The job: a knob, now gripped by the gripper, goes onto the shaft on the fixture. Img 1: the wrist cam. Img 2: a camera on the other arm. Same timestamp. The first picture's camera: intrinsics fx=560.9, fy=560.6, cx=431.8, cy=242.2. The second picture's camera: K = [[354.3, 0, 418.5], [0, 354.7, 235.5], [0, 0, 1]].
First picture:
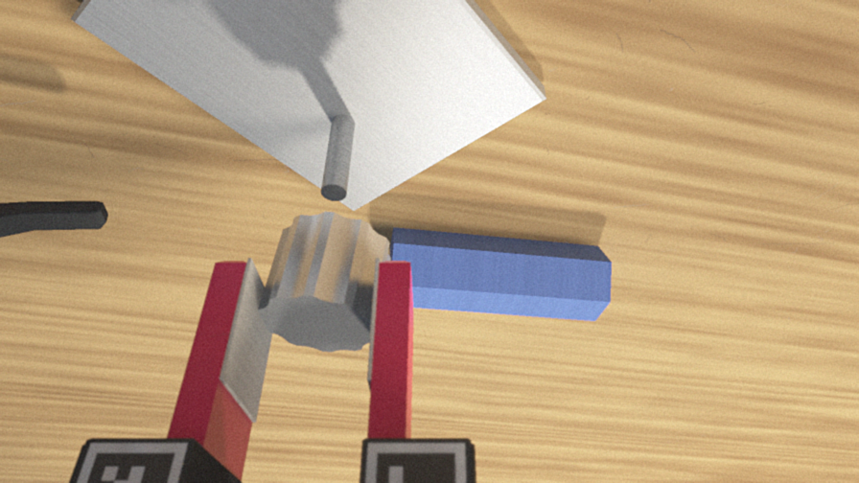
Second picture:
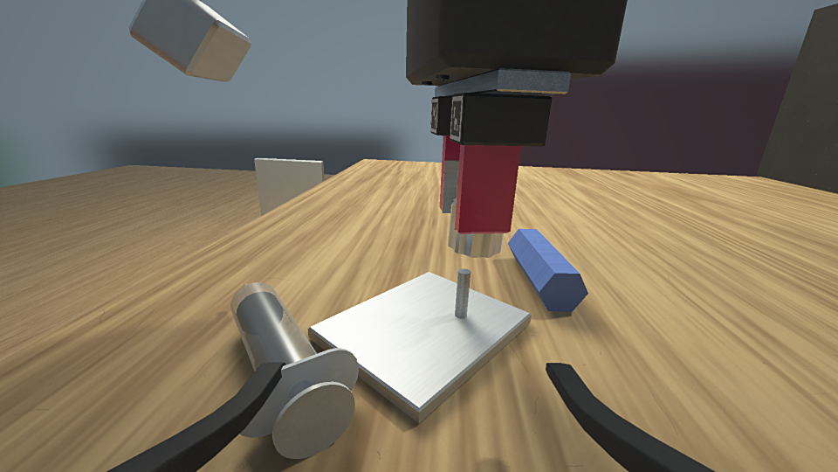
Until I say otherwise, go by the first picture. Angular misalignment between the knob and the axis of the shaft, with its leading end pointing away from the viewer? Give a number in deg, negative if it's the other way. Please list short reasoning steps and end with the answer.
Leading end at [337, 246]
20 mm back along its center line: [319, 321]
If it were straight, that would be at [327, 321]
The difference has a component of 1.4 px away from the viewer
At about 2.19 px/mm, that's 1.4 / 2.19 = 0.6 mm
Its rear end leans asin(0.6 / 20) = 2° that way, so its leading end points toward the viewer
=> -2
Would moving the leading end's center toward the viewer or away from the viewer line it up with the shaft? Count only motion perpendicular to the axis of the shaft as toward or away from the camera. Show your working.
The first picture: leading end at [337, 246], shaft at [333, 193]
The second picture: leading end at [473, 245], shaft at [464, 271]
Let g be the gap along the axis, d the offset away from the first picture's camera, and s the offset to the right in the first picture
s ≈ 2.4 mm
In the first picture it looks 12.3 mm out along the axis: 0.76 g + 0.65 d - 0.01 s = 12.3
In the second picture it looks 3.6 mm across the axis (right is positive): 1.0 d - 0.08 s = 3.6
Solving: g = 13.0 mm, d = 3.8 mm
=> toward
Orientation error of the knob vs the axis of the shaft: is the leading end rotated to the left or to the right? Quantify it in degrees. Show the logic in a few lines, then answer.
Leading end at [337, 246]
20 mm back along its center line: [319, 321]
If it were straight, that would be at [327, 321]
The difference has a component of 8.2 px to the left
At about 4.71 px/mm, that's 8.2 / 4.71 = 1.7 mm
Its rear end leans asin(1.7 / 20) = 5° that way, so its leading end points to the right
=> 5 deg right
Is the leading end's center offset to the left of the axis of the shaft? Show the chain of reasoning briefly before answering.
Leading end at [337, 246], shaft at [333, 193]
Gap along the axis ≈ 13.0 mm
Pushed straight on, it lands at [342, 204]
Its miss has a component of 10.0 px to the right
Scale that way ≈ 4.11 px/mm
Offset = 10.0 / 4.11 = 2.4 mm
=> no
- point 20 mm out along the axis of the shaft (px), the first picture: [324, 260]
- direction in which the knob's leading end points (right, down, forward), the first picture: [0.09, -0.81, 0.58]
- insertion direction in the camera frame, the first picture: [0.00, -0.81, 0.59]
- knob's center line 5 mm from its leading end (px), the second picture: [475, 236]
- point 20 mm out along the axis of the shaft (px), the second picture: [467, 233]
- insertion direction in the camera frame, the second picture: [-0.03, 0.94, 0.34]
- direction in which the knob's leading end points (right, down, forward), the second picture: [-0.06, 0.91, 0.42]
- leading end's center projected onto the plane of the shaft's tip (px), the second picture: [471, 269]
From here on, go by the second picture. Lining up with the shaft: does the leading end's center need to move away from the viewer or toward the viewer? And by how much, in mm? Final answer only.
2.8 mm toward
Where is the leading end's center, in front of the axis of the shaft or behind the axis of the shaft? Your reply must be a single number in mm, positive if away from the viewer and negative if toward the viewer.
+2.8
